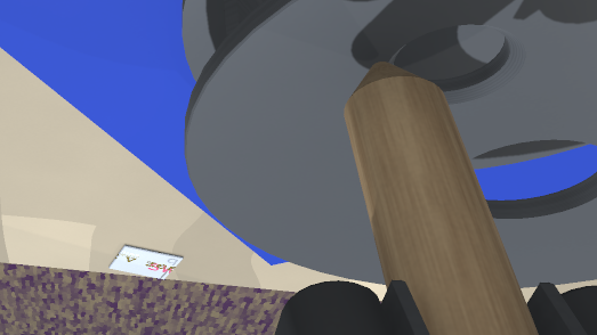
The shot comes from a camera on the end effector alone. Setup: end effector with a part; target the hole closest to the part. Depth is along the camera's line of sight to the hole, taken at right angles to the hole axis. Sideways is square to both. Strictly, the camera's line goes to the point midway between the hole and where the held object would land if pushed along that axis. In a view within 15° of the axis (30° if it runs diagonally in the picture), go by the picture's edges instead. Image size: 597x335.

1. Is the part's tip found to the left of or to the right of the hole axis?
left
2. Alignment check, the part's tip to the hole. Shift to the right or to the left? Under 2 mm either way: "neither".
right
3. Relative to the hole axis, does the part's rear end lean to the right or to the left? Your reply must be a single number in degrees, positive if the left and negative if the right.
-2
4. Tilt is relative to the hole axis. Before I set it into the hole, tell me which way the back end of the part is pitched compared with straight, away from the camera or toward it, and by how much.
Toward the camera by 4°
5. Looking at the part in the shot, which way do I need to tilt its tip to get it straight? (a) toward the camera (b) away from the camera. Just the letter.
a
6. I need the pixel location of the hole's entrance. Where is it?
(453, 67)
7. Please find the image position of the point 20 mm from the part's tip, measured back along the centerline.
(408, 156)
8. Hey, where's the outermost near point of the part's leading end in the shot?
(378, 62)
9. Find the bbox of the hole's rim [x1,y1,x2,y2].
[395, 32, 513, 99]
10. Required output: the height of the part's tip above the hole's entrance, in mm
1 mm
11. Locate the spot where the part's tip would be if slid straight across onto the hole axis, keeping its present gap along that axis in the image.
(455, 73)
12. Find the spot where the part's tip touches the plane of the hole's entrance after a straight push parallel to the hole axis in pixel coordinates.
(379, 62)
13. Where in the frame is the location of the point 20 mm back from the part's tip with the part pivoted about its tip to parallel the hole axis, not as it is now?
(406, 161)
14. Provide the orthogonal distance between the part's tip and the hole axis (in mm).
13 mm
